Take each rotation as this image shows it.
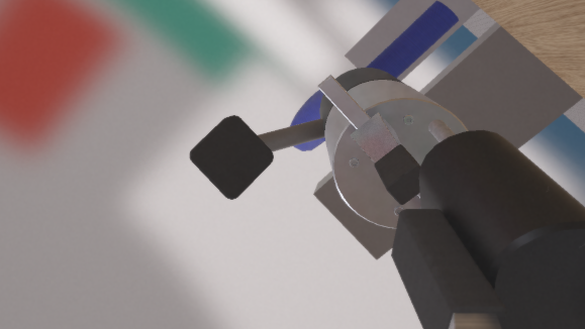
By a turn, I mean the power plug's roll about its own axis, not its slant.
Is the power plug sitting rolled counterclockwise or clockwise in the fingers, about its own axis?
counterclockwise
